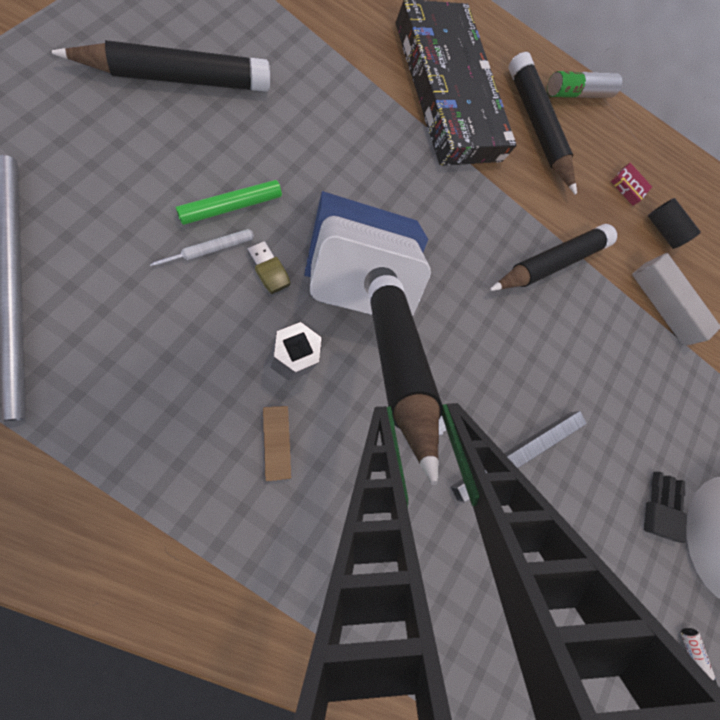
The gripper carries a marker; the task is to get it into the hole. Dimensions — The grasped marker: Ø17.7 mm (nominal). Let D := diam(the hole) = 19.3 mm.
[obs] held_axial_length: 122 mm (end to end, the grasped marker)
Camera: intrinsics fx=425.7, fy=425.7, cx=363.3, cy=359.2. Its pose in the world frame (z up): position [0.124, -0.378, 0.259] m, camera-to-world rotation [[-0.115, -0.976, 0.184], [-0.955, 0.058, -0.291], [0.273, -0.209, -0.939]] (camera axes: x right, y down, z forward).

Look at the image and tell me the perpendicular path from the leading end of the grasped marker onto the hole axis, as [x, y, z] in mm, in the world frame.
[-3.1, -0.4, -3.2]
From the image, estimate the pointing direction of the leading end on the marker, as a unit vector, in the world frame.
[0.71, -0.21, -0.67]
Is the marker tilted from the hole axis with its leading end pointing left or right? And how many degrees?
0°
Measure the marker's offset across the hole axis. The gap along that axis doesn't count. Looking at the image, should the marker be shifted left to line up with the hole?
Yes
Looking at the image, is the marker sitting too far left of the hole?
No
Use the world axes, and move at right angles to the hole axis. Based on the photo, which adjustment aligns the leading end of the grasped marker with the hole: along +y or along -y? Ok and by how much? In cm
-y, 0.04 cm
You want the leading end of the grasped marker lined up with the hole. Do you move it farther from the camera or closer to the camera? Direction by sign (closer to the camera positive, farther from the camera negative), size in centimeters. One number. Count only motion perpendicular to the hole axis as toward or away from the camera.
-0.43
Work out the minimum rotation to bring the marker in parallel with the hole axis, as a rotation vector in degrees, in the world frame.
[0, 0, 0]
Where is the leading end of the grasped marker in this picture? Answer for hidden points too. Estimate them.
[385, 290]
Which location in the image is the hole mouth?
[381, 283]
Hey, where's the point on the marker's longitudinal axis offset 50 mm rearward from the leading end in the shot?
[398, 342]
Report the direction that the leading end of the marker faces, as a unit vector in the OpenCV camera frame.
[-0.07, -0.56, 0.82]
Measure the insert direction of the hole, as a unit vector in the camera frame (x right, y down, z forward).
[-0.07, -0.57, 0.82]
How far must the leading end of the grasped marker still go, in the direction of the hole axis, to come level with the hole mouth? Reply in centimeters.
1.90 cm
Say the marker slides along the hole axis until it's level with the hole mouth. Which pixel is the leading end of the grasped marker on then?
[381, 275]
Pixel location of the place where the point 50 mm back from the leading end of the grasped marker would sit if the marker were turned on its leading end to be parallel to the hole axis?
[399, 343]
